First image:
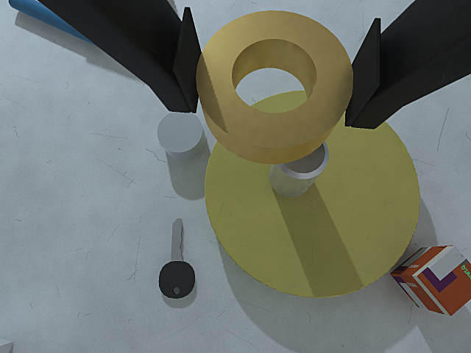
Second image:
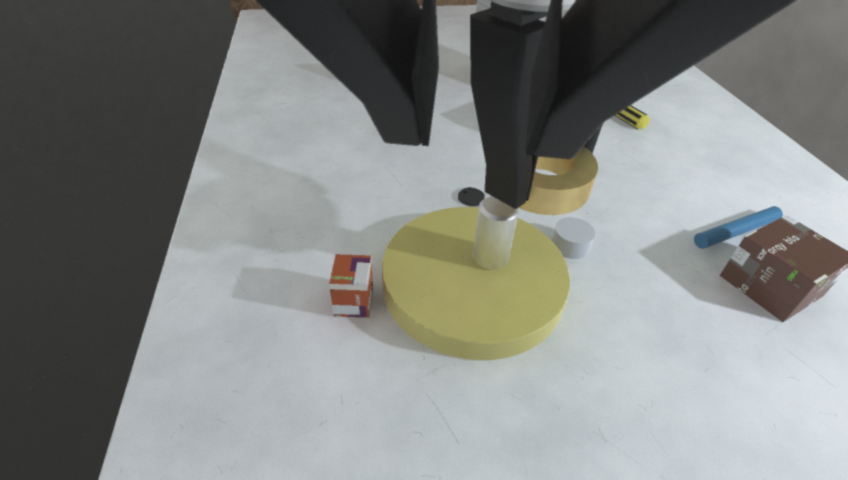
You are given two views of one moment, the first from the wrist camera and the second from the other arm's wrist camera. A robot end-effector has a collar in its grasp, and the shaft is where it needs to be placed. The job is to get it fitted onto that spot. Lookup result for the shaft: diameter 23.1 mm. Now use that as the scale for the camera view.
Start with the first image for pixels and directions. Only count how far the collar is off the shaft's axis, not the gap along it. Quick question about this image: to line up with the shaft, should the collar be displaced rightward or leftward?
It should be displaced rightward.

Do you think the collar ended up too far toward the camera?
No

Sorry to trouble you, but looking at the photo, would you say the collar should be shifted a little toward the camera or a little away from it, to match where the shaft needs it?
toward

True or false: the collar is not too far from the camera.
False
